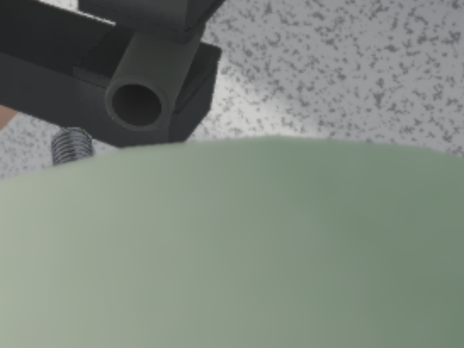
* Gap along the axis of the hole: 12.8 mm

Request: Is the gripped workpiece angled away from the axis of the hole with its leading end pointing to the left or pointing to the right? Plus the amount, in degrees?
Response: Left, 21°

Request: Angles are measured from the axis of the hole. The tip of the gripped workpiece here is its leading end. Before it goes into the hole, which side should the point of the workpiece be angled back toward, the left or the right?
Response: It should be angled back toward the right.
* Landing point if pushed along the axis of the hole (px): (97, 91)

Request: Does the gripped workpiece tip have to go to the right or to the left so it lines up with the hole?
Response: Right

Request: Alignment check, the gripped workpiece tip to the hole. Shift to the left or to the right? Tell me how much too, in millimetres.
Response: Right, 6.1 mm

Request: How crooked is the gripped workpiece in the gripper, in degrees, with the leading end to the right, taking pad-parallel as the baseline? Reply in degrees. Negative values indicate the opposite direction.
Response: 0
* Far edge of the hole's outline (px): (127, 123)
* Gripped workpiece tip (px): (71, 142)
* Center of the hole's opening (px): (136, 105)
